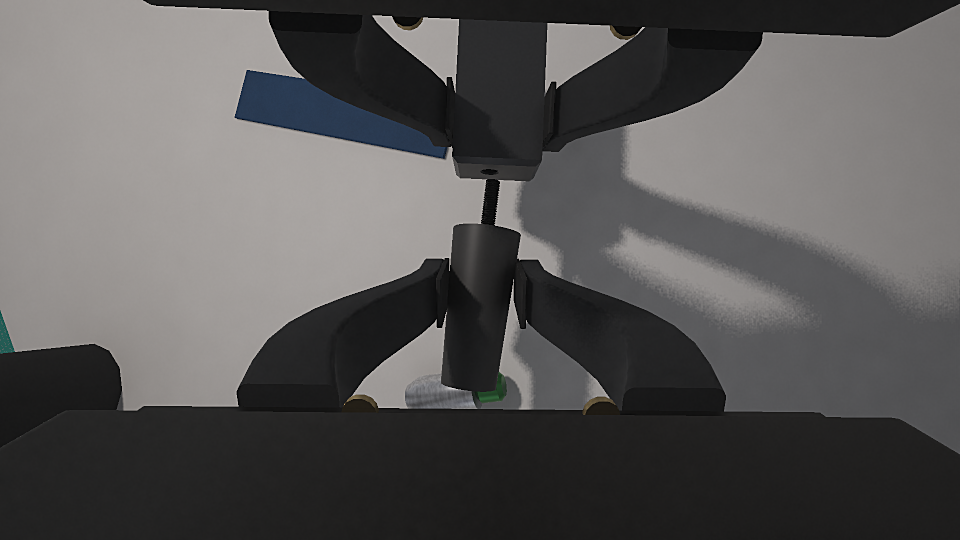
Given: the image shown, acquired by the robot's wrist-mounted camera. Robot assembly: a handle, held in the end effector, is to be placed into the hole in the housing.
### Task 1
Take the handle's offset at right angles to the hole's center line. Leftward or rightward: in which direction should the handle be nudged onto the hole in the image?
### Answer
Leftward

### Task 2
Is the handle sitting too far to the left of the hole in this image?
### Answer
No
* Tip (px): [493, 181]
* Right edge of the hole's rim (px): [497, 172]

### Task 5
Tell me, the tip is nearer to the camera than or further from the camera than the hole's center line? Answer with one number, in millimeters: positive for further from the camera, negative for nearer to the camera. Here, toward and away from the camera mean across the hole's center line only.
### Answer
+0.8
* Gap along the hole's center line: 3.4 mm

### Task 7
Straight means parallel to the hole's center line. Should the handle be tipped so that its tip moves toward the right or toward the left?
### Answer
Its tip should move toward the left.

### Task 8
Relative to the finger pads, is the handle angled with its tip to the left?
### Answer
No
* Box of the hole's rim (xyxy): [481, 169, 497, 174]
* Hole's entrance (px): [489, 172]
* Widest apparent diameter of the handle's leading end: 14 px
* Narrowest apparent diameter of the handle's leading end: 5 px
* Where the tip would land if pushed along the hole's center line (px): [493, 172]
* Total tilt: 5.0°
